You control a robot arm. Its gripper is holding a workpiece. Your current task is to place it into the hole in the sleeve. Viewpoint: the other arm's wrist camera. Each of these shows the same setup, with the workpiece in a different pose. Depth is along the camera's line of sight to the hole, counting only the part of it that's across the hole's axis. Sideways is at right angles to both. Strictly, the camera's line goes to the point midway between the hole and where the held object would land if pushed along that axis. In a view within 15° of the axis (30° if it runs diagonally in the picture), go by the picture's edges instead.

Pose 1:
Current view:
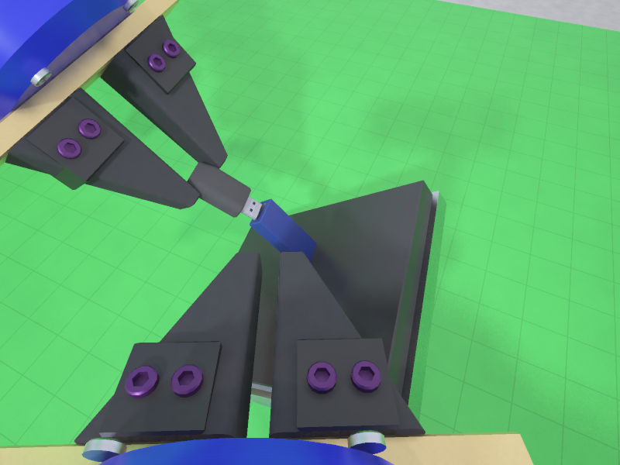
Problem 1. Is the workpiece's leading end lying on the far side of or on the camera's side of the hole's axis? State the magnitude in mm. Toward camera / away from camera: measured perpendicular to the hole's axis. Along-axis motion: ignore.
1.2 mm to the camera's side

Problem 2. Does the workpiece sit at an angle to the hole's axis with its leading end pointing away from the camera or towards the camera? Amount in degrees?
11.6 degrees towards

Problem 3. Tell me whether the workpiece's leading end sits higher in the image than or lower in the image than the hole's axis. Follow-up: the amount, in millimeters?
0.7 mm lower

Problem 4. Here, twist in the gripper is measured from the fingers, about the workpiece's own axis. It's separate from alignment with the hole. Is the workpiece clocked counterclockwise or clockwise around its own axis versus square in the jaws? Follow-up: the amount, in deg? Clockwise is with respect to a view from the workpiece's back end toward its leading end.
12.0 degrees counterclockwise
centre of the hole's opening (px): (260, 211)
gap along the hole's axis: 0.8 mm

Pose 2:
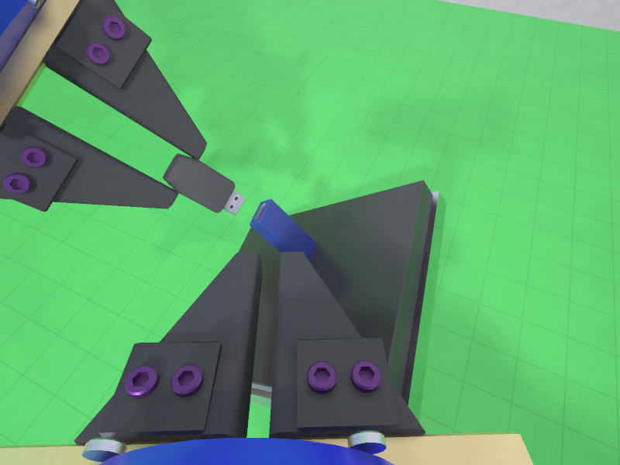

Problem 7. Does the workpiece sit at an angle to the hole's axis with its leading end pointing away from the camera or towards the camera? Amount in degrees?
5.2 degrees away

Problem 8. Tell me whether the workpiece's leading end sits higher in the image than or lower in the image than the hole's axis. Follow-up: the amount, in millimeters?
3.9 mm lower

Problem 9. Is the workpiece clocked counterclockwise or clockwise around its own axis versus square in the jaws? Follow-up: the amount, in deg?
2.0 degrees counterclockwise
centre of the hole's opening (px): (260, 211)
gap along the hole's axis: 8.4 mm

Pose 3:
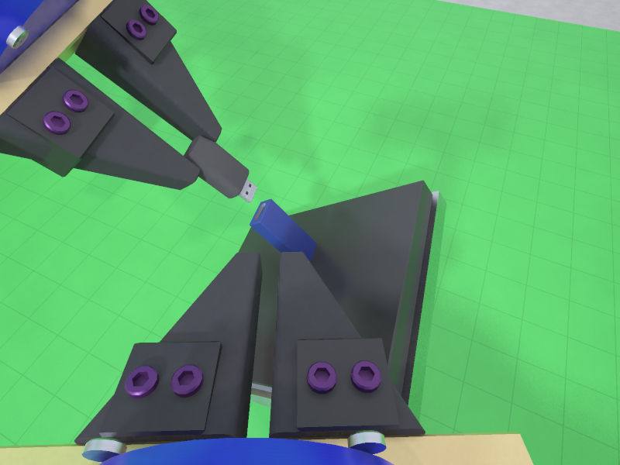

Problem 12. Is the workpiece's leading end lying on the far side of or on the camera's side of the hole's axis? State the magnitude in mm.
0.4 mm to the camera's side

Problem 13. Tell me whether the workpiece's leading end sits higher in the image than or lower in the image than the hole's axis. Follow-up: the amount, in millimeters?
2.9 mm higher

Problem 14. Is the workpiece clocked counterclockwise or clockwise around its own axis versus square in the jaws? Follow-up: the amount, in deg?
0.0 degrees
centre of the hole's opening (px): (260, 211)
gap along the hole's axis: 7.2 mm

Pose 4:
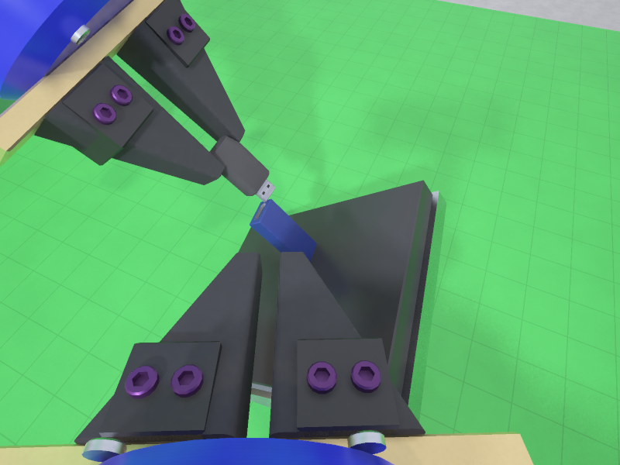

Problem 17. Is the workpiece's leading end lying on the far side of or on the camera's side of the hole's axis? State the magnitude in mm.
3.9 mm to the far side

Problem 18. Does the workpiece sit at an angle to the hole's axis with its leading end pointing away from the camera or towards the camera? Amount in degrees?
1.5 degrees away

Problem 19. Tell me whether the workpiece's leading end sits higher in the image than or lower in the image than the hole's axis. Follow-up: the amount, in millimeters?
7.8 mm higher

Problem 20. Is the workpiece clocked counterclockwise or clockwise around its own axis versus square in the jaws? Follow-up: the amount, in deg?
18.7 degrees clockwise
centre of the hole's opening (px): (260, 211)
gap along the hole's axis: 0.3 mm

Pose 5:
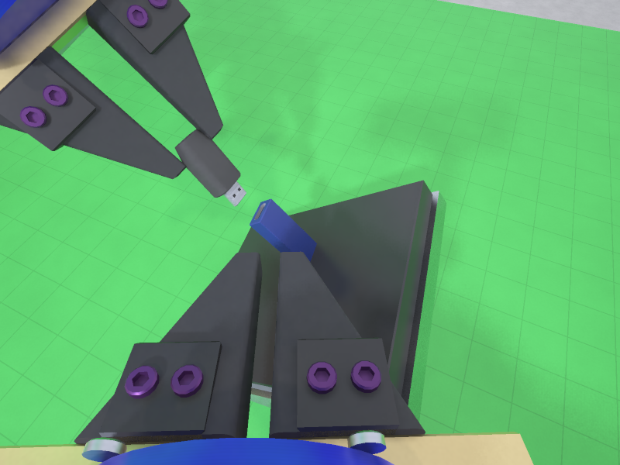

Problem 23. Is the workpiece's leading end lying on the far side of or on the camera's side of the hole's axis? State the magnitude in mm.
2.2 mm to the camera's side

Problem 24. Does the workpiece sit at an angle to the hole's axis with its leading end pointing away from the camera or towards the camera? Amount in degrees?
4.6 degrees towards

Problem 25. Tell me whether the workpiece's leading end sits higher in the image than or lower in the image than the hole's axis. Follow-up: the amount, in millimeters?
1.8 mm lower

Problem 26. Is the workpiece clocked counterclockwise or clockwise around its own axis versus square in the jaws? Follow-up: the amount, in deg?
29.4 degrees counterclockwise
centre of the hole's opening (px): (260, 211)
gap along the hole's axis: 10.3 mm
